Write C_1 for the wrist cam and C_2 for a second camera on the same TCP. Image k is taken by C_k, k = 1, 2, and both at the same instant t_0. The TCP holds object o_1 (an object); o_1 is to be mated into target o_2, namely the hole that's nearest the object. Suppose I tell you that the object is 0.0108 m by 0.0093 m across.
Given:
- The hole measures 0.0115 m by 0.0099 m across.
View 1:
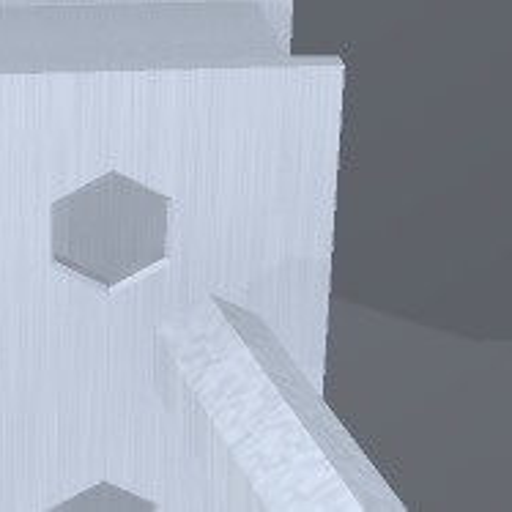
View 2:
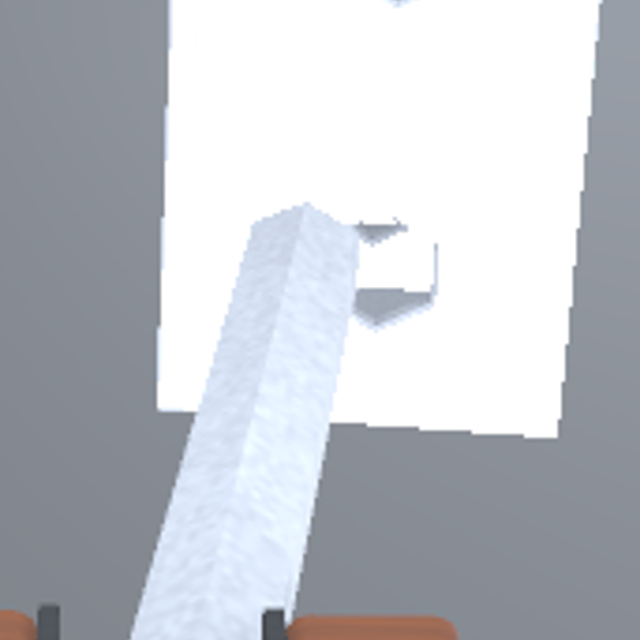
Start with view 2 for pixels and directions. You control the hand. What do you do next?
Swing the object's rear end 7° right and 7° toward the camera, pivoting on its tip. Shift the object 6 mm right and 6 mm away from the camera. Then push it straight in.
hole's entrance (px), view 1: (111, 233)
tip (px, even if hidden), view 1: (204, 347)
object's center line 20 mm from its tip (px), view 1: (284, 466)
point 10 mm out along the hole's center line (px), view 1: (128, 294)
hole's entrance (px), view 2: (378, 272)
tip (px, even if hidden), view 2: (306, 249)
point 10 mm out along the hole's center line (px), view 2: (380, 323)
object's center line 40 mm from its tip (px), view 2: (231, 552)
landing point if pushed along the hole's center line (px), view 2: (307, 207)
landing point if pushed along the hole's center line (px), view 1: (185, 290)
